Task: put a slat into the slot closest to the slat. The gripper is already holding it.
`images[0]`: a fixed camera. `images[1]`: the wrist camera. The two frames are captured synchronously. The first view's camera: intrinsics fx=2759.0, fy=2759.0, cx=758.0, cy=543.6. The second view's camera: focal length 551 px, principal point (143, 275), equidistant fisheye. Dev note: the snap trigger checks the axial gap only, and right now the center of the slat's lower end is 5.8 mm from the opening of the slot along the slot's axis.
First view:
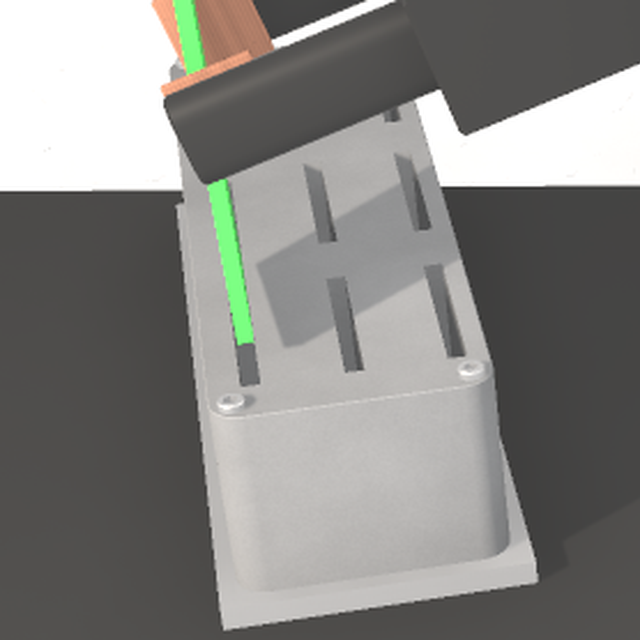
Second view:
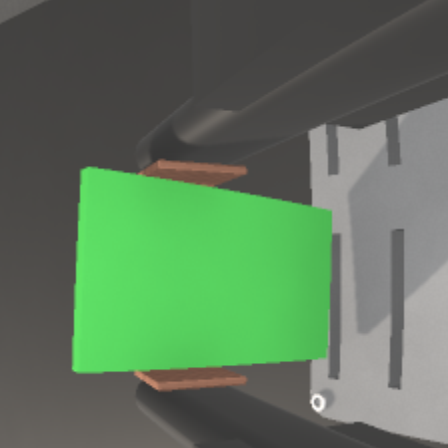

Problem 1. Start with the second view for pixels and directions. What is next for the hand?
Swing the slat's back end 3° toward the bottom of the picture, pivoting on its tip. Shift the slat 7.6 mm toward the bottom of the picture and 0.8 mm further from the camera. Then push it straight in.

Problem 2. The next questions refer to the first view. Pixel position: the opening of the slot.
(243, 336)

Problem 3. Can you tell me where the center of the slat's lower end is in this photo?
(240, 301)

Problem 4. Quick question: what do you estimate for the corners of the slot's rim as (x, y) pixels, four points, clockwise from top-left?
(227, 291), (246, 289), (260, 384), (240, 387)

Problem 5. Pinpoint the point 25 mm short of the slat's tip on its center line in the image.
(222, 207)

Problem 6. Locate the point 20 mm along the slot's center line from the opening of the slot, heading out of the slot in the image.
(232, 263)

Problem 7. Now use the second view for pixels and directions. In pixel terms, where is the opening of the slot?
(335, 306)

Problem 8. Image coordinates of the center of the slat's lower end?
(326, 284)

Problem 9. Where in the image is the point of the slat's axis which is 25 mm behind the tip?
(272, 280)

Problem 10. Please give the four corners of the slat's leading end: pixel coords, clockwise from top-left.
(323, 211), (332, 210), (327, 358), (318, 357)

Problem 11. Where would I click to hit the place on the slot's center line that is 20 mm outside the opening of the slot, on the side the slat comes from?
(297, 309)

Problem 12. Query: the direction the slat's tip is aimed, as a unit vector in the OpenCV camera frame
[0.86, 0.05, 0.52]

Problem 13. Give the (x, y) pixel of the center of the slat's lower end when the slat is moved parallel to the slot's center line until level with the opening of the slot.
(336, 283)

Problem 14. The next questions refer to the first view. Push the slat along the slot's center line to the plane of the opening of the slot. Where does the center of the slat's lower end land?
(243, 321)

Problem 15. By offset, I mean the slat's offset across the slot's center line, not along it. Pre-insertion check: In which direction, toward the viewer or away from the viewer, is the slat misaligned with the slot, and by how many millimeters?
Away from the viewer, 7.6 mm

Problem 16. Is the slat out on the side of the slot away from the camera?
Yes
